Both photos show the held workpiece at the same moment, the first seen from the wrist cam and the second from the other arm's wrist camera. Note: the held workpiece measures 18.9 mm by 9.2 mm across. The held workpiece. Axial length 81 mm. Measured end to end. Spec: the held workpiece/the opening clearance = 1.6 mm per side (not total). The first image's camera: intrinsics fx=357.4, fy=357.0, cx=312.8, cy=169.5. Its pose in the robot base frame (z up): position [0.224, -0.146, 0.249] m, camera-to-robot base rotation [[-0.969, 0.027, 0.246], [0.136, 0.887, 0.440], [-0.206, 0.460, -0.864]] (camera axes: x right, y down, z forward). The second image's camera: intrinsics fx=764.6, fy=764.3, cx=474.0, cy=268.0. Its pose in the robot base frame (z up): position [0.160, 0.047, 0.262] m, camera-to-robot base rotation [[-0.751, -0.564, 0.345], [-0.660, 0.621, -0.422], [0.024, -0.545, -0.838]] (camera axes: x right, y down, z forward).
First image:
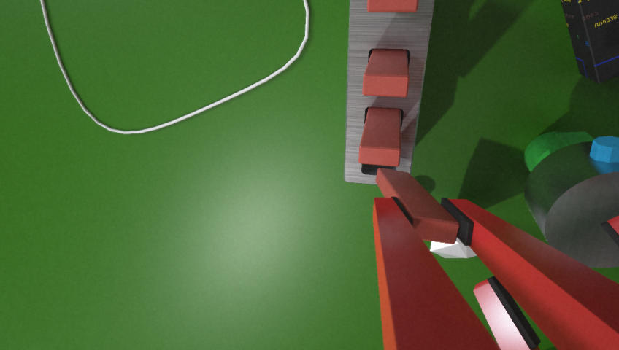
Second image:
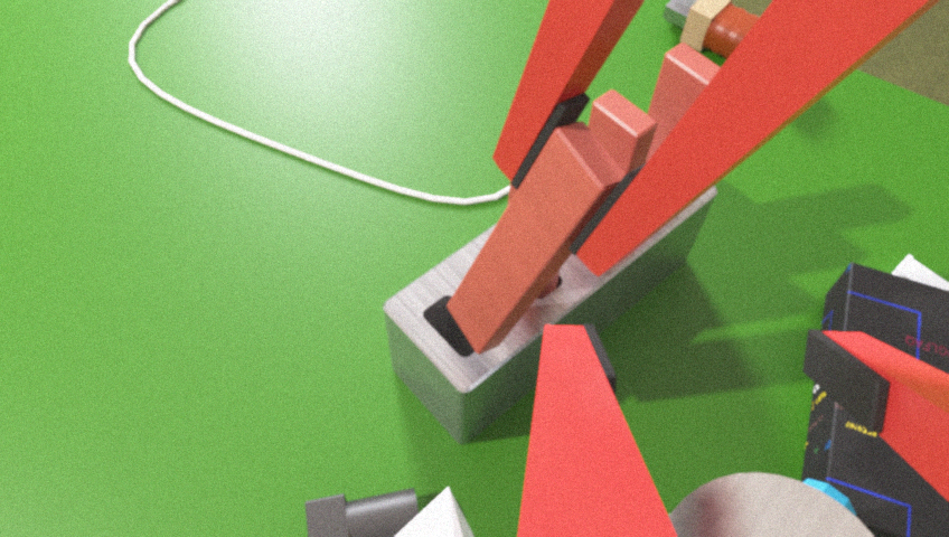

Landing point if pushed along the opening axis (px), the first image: (392, 168)

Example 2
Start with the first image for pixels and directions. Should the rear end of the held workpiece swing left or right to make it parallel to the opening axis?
Left

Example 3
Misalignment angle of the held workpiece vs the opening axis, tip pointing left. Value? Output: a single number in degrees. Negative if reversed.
11
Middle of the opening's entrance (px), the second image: (456, 325)
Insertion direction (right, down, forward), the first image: [0.21, -0.46, 0.86]
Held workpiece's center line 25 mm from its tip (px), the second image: (502, 283)
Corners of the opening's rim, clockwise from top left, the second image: (419, 313), (448, 292), (493, 337), (463, 360)
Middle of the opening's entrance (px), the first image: (379, 167)

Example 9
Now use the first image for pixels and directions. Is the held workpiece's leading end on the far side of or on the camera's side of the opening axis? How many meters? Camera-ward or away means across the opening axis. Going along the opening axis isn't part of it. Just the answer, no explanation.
0.000 m

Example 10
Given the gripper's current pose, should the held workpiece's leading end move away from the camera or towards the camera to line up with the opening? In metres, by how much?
0.000 m

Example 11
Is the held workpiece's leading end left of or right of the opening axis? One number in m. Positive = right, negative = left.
0.008

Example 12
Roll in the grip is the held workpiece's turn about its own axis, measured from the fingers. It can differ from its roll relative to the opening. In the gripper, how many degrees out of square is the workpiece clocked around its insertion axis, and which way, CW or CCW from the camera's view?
8° CW

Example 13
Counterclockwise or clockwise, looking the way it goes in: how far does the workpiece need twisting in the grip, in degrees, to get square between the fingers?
counterclockwise, 8 degrees
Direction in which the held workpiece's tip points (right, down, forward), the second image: [-0.33, 0.53, 0.78]

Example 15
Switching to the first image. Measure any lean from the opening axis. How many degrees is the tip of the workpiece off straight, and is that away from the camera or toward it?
14°, away from the camera

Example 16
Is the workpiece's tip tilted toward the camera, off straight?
No.
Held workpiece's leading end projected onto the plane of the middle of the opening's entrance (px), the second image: (471, 342)

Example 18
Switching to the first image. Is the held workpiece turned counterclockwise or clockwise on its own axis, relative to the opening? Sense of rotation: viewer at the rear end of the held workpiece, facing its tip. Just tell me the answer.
Clockwise

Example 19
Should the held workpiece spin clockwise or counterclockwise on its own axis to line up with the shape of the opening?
Counterclockwise
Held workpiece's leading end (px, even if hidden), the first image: (391, 176)
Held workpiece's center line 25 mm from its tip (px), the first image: (401, 188)
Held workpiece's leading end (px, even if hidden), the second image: (472, 325)
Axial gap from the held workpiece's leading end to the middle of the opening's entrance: 0.011 m
